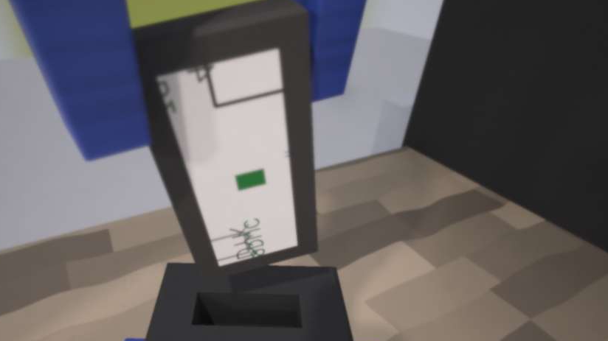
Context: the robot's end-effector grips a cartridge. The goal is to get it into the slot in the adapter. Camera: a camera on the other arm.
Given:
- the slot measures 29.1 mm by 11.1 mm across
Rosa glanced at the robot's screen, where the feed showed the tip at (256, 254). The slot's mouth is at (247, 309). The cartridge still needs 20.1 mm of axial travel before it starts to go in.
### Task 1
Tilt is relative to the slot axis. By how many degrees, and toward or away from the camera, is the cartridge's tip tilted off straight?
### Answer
6 degrees, away from the camera.
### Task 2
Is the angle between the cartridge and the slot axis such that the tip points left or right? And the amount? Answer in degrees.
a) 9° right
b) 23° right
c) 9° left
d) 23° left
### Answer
a
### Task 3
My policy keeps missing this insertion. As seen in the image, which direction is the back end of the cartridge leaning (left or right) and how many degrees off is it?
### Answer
Left, 9 degrees
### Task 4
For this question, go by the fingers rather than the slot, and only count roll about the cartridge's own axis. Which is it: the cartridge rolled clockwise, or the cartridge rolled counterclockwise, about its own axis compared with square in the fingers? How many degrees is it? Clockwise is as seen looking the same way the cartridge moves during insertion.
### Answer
Clockwise, 22°
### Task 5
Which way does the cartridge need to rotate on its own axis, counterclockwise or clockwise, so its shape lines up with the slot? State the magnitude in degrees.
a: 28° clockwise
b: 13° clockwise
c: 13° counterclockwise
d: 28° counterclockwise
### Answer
b
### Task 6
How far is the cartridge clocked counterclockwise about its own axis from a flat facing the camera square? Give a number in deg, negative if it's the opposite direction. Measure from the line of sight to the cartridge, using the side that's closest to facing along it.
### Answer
+4
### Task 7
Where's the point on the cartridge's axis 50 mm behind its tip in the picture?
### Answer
(211, 40)
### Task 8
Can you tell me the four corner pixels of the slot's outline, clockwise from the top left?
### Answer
(197, 292), (298, 294), (302, 328), (191, 324)
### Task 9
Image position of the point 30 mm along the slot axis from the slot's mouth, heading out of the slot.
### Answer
(248, 224)
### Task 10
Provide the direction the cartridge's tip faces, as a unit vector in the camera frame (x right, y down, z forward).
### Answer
[0.15, 0.74, 0.66]
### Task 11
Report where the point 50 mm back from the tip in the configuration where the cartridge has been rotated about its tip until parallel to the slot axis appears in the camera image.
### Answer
(265, 28)
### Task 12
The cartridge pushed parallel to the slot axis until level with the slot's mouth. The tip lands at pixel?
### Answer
(254, 307)
